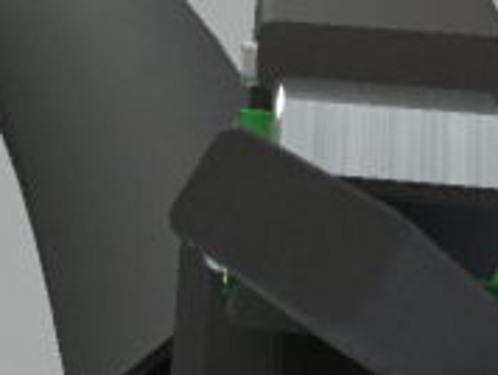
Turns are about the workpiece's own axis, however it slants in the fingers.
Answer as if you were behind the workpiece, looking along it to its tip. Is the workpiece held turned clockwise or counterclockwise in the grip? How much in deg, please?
32 degrees counterclockwise
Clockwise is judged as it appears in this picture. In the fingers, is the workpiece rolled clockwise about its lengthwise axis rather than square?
Yes
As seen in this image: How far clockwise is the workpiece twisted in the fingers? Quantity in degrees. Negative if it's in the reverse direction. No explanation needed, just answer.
32
